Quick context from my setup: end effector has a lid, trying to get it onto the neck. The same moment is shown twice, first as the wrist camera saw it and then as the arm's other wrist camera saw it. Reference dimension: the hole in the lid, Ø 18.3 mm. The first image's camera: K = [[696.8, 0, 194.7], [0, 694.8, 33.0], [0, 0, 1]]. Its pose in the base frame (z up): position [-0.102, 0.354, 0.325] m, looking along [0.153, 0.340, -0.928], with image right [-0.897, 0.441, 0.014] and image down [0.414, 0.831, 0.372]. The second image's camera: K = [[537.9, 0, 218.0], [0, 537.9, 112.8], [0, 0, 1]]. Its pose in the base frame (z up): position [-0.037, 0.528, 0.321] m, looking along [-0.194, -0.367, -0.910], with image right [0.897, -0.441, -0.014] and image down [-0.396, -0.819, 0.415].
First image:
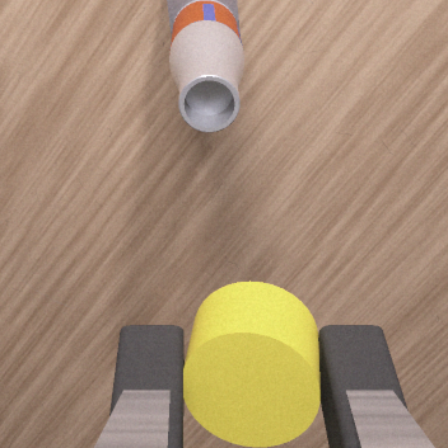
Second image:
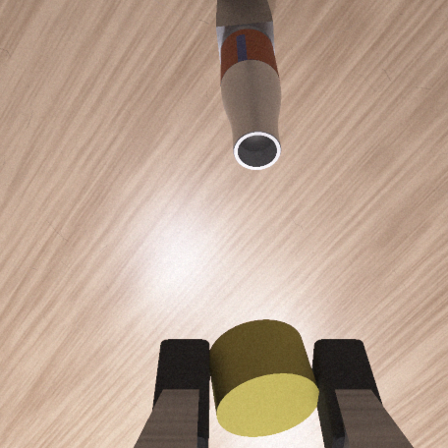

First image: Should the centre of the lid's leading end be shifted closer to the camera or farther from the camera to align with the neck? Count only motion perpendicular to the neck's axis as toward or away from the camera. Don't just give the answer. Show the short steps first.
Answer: The first image: leading end at (255, 334), neck at (209, 104)
The second image: leading end at (255, 350), neck at (257, 151)
Let g be the gap along the axis, d the offset away from the first image's camera, and s the offset to the right in the first image
s ≈ 5.1 mm
In the first image it looks 38.6 mm out along the axis: 0.35 g + 0.94 d - 0.03 s = 38.6
In the second image it looks 43.0 mm out along the axis: 0.59 g - 0.81 d - 0.02 s = 43.0
Solving: g = 85.8 mm, d = 9.3 mm
=> Closer
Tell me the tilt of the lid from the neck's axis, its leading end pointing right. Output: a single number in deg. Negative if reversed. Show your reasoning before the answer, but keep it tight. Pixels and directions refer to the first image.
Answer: Leading end at (255, 334)
10 mm back along its center line: (251, 378)
If it were straight, that would be at (260, 378)
The difference has a component of 9.9 px left
At about 6.54 px/mm, that's 9.9 / 6.54 = 1.5 mm
Its tail end leans asin(1.5 / 10) = 9° that way, so its leading end points right
=> 9
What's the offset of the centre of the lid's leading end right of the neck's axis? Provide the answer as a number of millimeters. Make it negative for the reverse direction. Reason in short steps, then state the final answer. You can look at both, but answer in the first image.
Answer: Leading end at (255, 334), neck at (209, 104)
Gap along the axis ≈ 86.0 mm
Pushed straight on, it lands at (230, 133)
Its miss has a component of 18.1 px right
Scale that way ≈ 3.51 px/mm
Offset = 18.1 / 3.51 = 5.2 mm
=> 5.2
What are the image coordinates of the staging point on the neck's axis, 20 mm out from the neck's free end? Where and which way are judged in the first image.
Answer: (210, 131)
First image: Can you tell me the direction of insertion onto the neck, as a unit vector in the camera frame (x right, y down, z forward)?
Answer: [0.00, -0.25, 0.97]
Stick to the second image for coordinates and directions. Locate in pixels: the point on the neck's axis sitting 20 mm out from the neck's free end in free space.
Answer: (261, 186)
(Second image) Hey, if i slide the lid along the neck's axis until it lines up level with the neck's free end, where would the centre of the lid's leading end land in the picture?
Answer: (241, 130)
